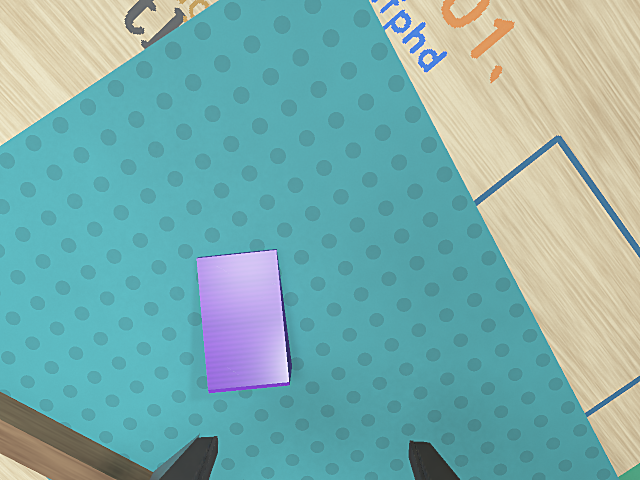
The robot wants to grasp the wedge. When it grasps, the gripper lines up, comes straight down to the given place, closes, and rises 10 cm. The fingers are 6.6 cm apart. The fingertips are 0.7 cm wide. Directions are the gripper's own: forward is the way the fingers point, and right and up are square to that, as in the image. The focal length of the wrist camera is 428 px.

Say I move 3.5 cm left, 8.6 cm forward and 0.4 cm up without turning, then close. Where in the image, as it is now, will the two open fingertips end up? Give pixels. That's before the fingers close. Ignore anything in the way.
(189, 329) and (311, 332)

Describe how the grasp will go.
It's held firmly, and lifts cleanly.
